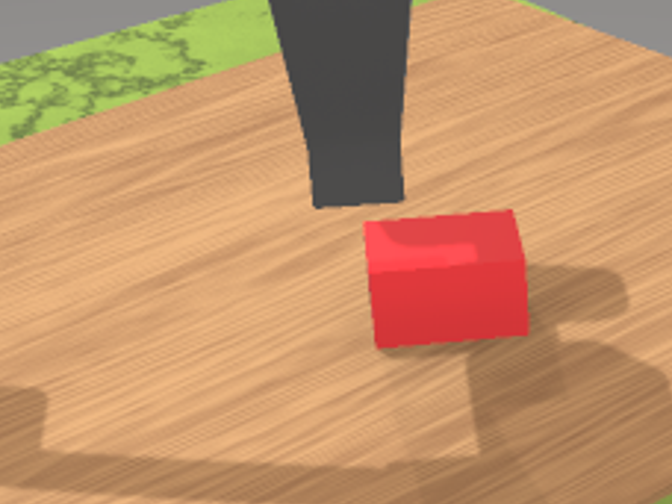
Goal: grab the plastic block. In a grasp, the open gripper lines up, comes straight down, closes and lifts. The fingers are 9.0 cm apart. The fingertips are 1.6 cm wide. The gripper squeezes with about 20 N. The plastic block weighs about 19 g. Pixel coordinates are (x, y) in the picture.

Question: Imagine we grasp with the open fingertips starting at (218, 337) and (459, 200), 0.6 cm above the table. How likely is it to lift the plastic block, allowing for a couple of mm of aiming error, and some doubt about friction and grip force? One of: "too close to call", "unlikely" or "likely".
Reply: unlikely
